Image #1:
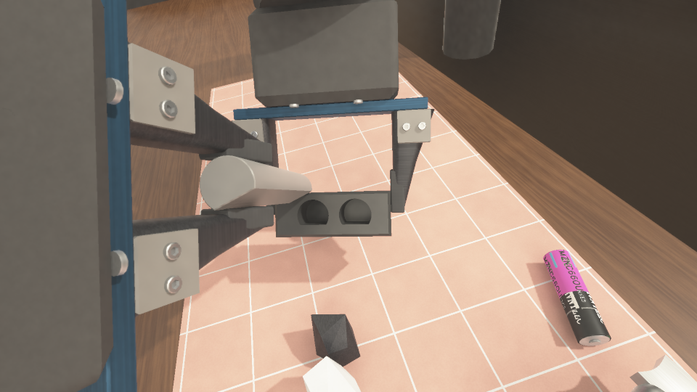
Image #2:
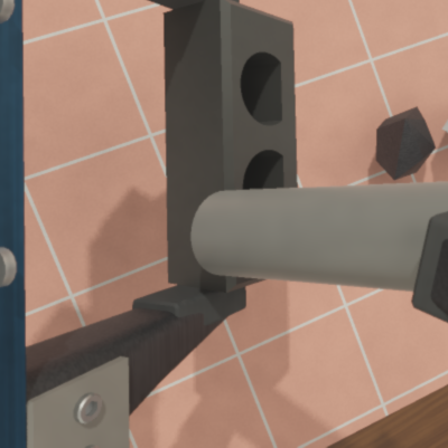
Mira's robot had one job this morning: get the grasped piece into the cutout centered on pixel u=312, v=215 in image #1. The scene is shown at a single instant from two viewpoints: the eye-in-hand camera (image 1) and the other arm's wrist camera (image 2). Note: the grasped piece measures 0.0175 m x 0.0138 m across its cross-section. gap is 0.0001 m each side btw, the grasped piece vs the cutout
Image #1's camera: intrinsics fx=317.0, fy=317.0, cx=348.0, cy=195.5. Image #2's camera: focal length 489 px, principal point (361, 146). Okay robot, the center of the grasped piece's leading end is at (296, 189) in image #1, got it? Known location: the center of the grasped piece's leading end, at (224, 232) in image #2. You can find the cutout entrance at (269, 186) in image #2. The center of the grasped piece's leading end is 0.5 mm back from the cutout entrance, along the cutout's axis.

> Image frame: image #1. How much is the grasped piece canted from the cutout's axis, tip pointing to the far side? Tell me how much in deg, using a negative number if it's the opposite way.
2.1
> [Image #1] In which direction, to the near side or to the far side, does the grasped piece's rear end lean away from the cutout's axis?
Near side
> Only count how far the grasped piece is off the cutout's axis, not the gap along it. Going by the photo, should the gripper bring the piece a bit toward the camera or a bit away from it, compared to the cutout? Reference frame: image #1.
A bit toward the camera, 8 mm.
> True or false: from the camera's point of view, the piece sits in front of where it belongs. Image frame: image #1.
False
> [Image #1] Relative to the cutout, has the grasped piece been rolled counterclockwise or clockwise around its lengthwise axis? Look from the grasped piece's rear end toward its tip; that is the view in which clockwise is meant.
Counterclockwise
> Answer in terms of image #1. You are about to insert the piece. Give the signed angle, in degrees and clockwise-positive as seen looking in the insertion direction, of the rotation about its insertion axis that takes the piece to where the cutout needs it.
+26.0°
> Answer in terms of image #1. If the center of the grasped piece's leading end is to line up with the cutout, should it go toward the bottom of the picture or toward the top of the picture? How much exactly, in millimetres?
Down, 15 mm
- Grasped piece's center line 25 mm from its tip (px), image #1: (283, 188)
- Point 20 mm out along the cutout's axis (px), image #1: (303, 218)
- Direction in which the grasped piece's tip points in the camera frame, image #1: [0.09, -0.01, 1.00]
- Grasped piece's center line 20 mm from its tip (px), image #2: (298, 233)
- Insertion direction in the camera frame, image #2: [-0.85, 0.04, 0.52]
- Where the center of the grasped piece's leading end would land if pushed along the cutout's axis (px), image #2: (222, 232)
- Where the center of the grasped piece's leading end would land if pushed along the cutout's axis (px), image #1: (296, 189)
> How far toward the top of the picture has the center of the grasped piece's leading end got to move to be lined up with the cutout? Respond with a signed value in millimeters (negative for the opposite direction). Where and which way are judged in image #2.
10
